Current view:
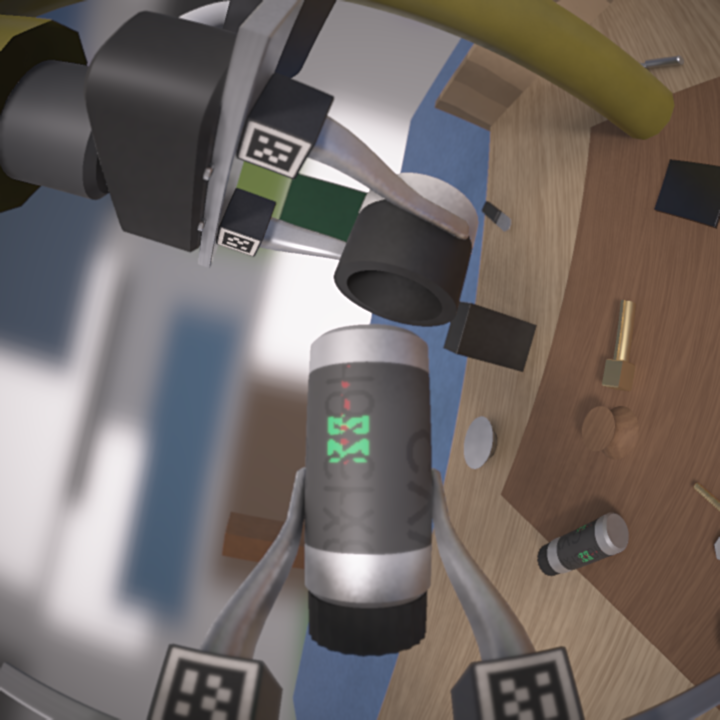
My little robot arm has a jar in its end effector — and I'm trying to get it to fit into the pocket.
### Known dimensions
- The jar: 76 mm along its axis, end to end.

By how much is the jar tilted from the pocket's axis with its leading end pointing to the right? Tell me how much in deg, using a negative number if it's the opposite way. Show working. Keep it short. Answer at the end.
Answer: Leading end at (369, 342)
50 mm back along its center line: (368, 536)
If it were straight, that would be at (305, 524)
The difference has a component of 62.5 px to the right
At about 4.02 px/mm, that's 62.5 / 4.02 = 15.5 mm
Its back end leans asin(15.5 / 50) = 18° that way, so its leading end points to the left
So: -18

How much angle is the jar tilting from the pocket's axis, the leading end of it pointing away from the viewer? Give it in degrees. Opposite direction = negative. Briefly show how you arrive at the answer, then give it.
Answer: If it were straight, the jar would be seen about 73° from end-on
It's seen about 71° from end-on
Its back end leans 73 - 71 = 2° toward the viewer, so its leading end points away from the viewer
So: 2

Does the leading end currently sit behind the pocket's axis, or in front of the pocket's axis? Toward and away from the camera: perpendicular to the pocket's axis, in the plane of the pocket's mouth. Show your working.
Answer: Leading end at (369, 342), pocket at (393, 297)
Gap along the axis ≈ 23.3 mm
Pushed straight in, it lands at (394, 269)
Its miss has a component of 26.8 px toward the viewer
Scale that way ≈ 1.43 px/mm
Offset = 26.8 / 1.43 = 18.7 mm
So: In front

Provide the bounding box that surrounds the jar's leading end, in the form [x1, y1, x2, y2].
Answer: [318, 323, 420, 357]

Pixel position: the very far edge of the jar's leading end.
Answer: (365, 357)

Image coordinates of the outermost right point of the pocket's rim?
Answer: (440, 314)

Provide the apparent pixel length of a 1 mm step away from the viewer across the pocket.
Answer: 1.2

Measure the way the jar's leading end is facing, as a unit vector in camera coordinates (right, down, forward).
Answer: [0.01, -0.96, 0.28]

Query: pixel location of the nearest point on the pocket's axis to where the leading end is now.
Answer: (371, 362)
